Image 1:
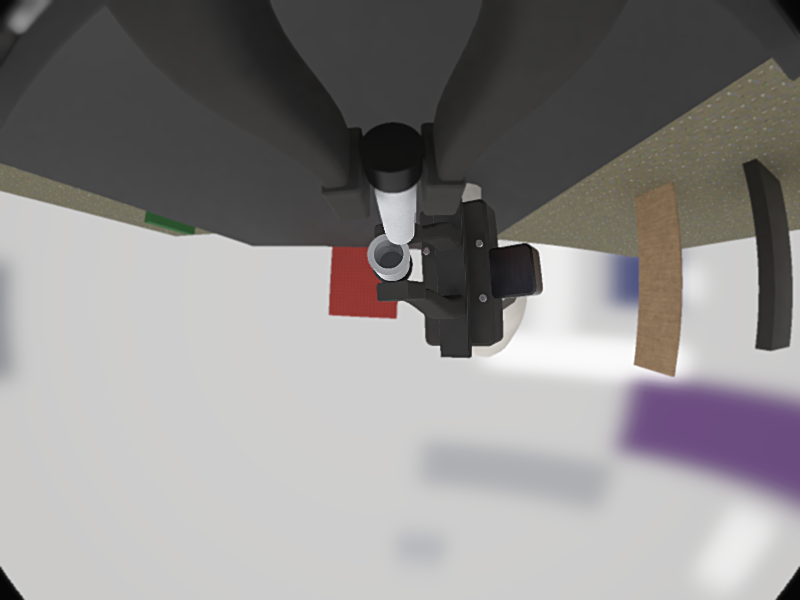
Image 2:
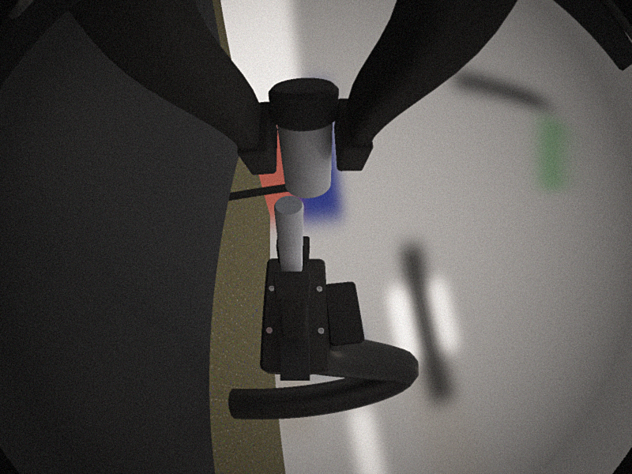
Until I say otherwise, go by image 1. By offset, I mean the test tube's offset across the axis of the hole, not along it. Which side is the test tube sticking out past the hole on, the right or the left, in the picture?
right

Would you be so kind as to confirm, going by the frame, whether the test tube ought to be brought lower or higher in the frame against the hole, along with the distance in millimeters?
Lower, 7 mm

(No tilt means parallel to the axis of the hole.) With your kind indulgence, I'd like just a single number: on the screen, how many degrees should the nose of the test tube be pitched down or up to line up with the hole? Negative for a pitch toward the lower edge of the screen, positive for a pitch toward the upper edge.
+4°
